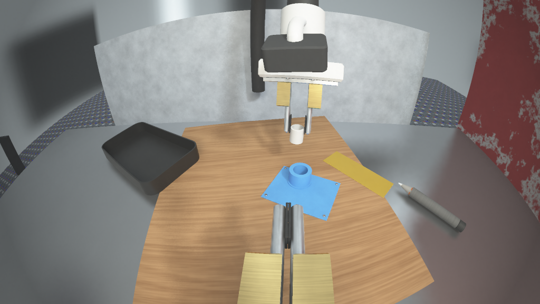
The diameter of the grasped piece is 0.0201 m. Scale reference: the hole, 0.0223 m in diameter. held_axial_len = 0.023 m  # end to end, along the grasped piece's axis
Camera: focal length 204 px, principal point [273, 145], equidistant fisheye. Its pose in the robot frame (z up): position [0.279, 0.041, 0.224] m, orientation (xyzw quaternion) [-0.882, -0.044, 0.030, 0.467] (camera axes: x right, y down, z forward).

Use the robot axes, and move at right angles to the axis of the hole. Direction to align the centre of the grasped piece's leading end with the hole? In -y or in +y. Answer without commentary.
-y
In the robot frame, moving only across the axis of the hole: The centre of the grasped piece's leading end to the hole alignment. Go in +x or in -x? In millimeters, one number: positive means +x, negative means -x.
9
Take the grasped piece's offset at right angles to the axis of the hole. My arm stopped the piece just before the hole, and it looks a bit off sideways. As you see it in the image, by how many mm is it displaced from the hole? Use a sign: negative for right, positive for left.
+10 mm
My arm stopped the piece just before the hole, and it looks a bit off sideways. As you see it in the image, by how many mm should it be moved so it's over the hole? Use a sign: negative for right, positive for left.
-10 mm
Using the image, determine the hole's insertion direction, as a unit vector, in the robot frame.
[0.00, 0.00, -1.00]
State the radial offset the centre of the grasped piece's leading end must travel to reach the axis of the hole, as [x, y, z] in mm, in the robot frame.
[9.0, -23.5, 0.0]
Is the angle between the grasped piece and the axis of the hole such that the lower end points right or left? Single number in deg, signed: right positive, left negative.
-2
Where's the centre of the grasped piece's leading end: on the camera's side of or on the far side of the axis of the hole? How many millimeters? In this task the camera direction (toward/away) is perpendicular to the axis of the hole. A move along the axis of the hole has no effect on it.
Hard to tell from this view: probably between 20 mm to the far side and 30 mm to the far side. A closer look or another angle would help.
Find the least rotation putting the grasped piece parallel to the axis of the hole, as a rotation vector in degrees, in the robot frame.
[1, -2, 0]
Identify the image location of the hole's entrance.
[300, 169]
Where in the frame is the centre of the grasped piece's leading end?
[296, 140]
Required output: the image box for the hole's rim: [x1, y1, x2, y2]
[293, 165, 307, 174]
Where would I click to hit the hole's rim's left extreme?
[293, 169]
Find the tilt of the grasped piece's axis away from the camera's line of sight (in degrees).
58°
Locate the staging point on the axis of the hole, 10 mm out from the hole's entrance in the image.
[301, 164]
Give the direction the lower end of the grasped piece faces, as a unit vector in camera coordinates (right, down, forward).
[-0.03, 0.83, 0.55]
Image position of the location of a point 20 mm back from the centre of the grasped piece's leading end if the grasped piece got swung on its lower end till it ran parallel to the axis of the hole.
[296, 128]
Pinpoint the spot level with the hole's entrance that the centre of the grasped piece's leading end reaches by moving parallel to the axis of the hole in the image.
[295, 159]
